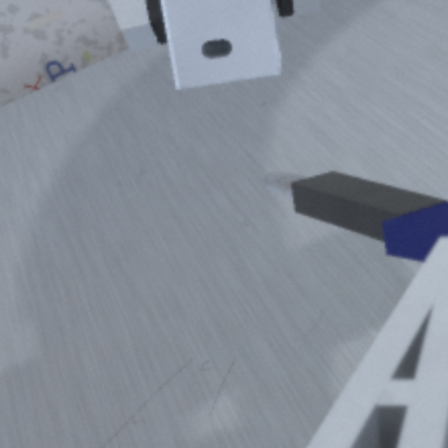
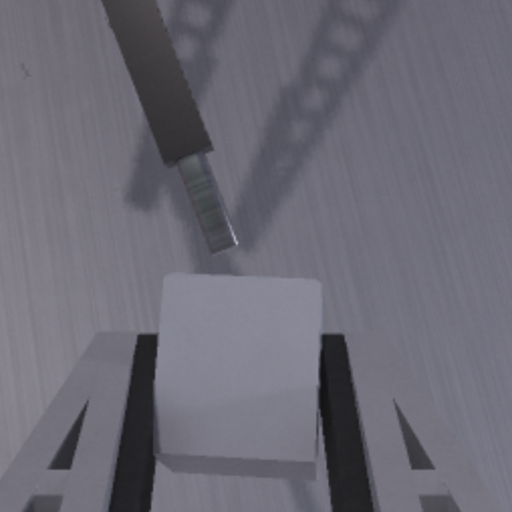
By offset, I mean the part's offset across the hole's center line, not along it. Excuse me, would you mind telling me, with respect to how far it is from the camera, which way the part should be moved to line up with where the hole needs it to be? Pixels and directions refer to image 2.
Nearer the camera
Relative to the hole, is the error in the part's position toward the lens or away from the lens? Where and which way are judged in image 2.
Away from the lens
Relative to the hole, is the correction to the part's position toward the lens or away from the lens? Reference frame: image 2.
Toward the lens
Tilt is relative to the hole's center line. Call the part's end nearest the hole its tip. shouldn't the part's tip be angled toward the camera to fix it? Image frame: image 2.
yes
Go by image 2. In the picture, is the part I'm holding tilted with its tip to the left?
No
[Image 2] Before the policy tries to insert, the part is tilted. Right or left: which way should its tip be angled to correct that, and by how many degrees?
Left, 25 degrees
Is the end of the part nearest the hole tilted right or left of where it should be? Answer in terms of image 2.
right
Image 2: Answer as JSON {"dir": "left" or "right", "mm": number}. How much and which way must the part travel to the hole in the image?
{"dir": "right", "mm": 4.2}
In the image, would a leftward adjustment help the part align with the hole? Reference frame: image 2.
No
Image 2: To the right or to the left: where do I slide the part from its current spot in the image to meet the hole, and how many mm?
To the right, 4.2 mm
